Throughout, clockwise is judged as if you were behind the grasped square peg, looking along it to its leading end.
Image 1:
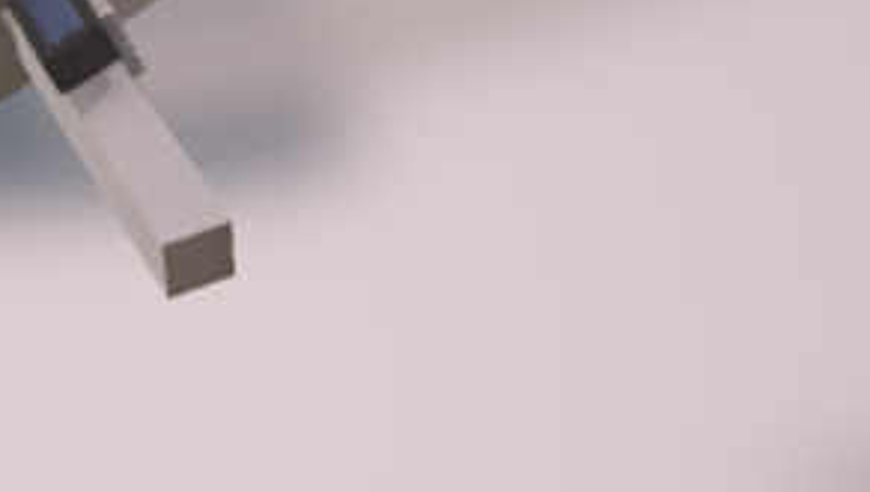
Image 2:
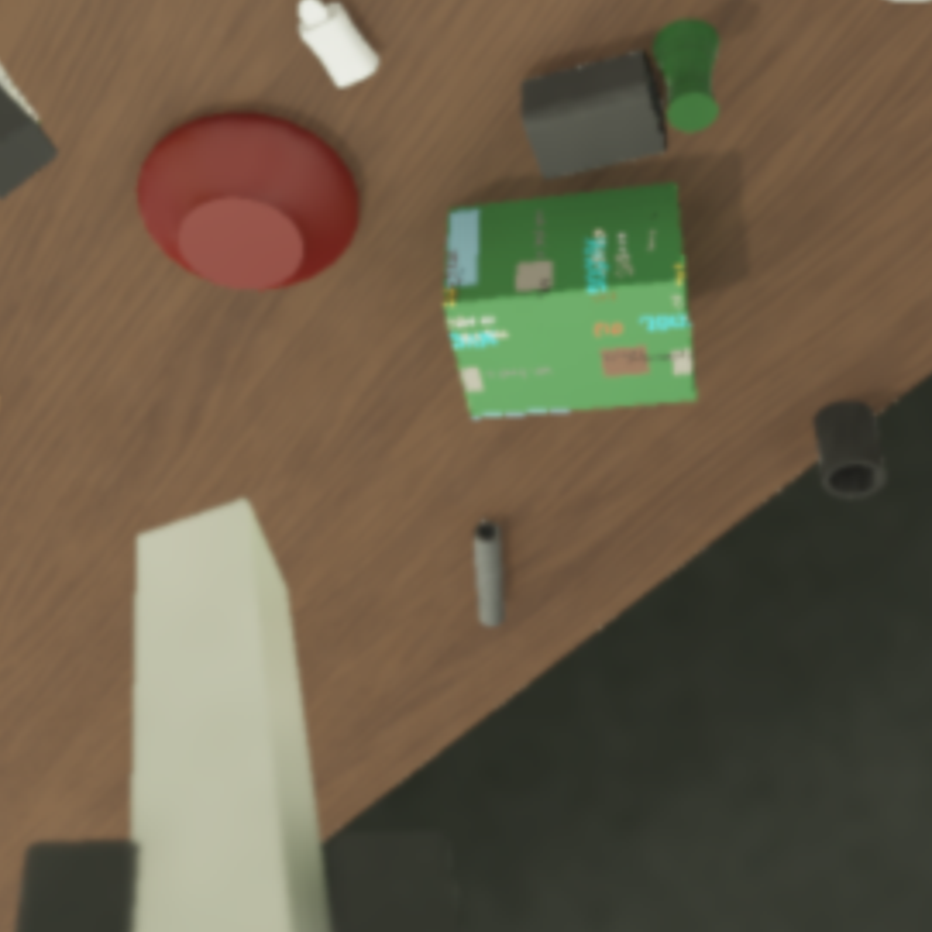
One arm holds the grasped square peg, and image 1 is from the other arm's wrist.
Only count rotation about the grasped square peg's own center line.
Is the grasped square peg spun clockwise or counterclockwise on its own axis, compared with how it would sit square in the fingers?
counterclockwise

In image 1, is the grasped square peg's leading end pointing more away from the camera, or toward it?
toward
